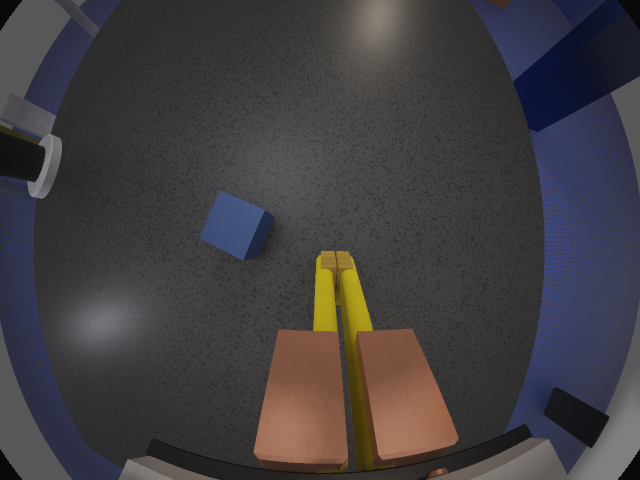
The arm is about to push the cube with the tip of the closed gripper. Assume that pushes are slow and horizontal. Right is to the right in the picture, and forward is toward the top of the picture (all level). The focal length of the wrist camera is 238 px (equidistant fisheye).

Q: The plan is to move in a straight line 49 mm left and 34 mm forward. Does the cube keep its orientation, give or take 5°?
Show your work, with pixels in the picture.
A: The push goes from [334, 269] to [256, 215].
In the picture, it goes mostly left.
The center of mass is at [239, 226].
The push's line passes above the center of mass.
Pushing left, above the center of mass, turns it counterclockwise.
Answer: No
